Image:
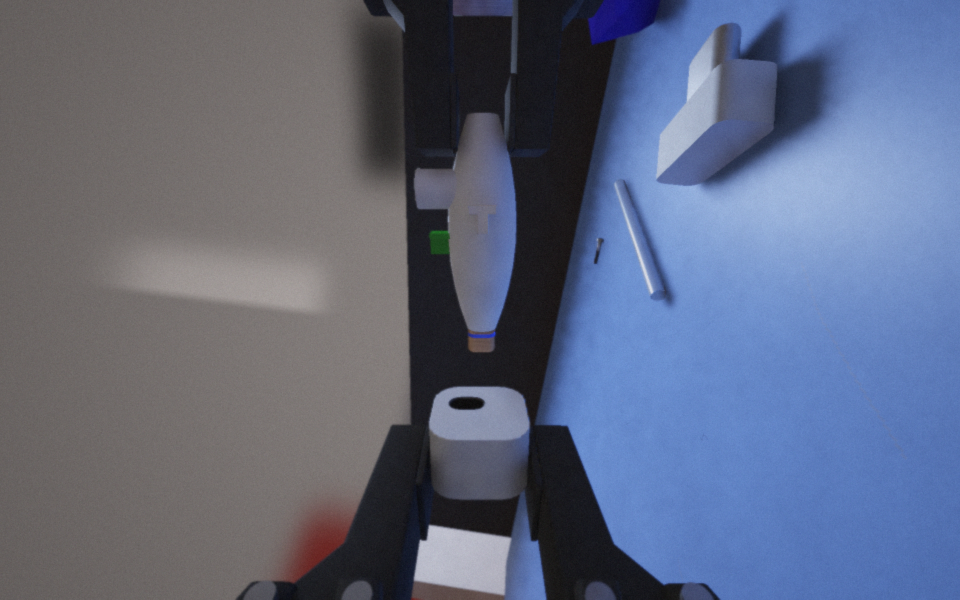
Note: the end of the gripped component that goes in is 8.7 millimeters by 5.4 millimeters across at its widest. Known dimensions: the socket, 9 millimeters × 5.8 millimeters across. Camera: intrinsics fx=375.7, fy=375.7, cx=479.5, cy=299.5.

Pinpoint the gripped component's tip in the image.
[481, 348]
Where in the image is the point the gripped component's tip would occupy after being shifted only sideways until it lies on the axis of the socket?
[466, 390]
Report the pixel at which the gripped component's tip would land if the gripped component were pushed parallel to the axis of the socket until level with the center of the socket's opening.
[481, 359]
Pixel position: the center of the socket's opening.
[466, 403]
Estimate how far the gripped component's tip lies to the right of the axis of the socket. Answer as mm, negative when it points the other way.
4.3
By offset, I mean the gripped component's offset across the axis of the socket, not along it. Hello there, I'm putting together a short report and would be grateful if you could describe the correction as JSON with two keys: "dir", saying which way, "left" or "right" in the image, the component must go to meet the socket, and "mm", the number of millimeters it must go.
{"dir": "left", "mm": 4.3}
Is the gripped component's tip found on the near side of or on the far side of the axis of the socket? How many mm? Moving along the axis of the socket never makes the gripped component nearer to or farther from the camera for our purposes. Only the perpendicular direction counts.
far side, 28.1 mm
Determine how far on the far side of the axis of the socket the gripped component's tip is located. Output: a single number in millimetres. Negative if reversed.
28.1
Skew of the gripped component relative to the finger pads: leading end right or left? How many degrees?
0 degrees
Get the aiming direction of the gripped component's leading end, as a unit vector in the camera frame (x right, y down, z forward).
[0.00, 0.96, 0.29]
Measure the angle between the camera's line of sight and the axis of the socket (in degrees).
60 degrees
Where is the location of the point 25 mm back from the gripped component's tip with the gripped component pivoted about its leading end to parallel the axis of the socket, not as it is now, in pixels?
[481, 275]
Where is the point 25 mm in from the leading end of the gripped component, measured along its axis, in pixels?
[481, 276]
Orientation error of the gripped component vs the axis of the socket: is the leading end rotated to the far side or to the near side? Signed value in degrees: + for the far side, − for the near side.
2
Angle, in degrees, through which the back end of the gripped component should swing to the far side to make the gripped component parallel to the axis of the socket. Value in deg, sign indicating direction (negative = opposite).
2
